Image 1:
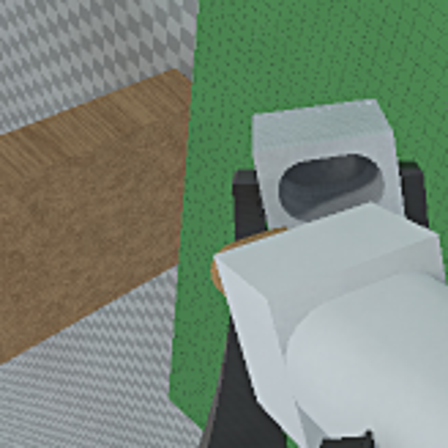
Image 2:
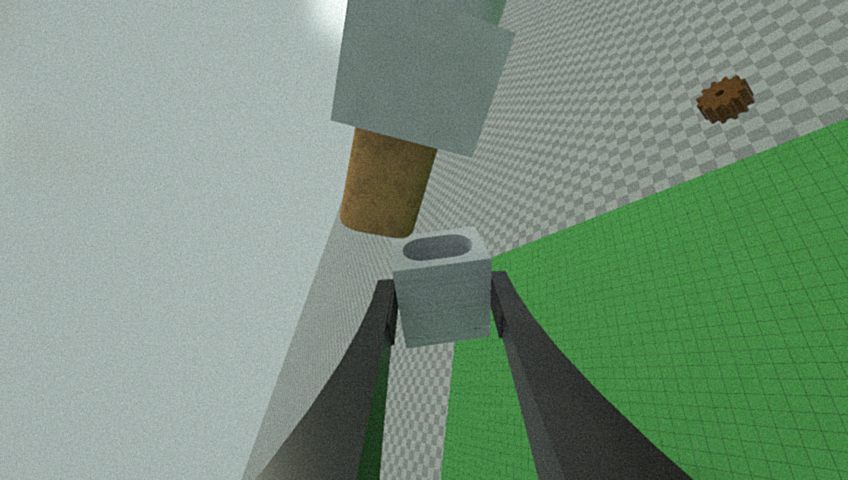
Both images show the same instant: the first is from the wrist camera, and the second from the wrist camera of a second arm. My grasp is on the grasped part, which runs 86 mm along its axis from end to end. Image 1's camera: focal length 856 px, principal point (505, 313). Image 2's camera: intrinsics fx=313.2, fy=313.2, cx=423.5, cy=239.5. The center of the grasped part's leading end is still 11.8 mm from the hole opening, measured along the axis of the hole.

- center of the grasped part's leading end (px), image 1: (259, 260)
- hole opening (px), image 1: (332, 188)
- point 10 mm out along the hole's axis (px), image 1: (336, 207)
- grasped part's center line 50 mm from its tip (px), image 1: (408, 371)
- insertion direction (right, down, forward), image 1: [-0.25, -0.43, 0.87]
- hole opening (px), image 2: (437, 246)
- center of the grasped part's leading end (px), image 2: (376, 225)
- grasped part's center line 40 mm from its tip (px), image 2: (424, 22)
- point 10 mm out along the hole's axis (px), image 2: (434, 213)
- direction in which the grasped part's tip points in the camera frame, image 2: [-0.27, 0.86, 0.44]
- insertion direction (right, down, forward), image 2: [0.09, 0.86, 0.51]
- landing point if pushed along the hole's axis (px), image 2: (384, 267)
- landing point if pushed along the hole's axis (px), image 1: (259, 235)
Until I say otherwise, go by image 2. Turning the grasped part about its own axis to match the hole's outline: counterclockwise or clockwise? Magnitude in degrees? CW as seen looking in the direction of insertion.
clockwise, 2°
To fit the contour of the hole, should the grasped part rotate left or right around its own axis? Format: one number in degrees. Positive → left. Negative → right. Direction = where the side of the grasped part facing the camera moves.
2
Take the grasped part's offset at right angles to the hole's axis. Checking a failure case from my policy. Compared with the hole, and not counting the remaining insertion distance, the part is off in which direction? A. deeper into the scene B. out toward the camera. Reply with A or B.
B
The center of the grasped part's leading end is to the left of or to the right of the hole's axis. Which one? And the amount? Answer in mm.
left, 14 mm
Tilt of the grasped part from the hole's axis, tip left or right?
left
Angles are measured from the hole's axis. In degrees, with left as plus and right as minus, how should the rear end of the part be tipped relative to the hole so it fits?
+21°
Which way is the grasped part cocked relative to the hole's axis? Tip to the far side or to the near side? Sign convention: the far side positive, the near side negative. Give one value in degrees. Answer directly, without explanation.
-1
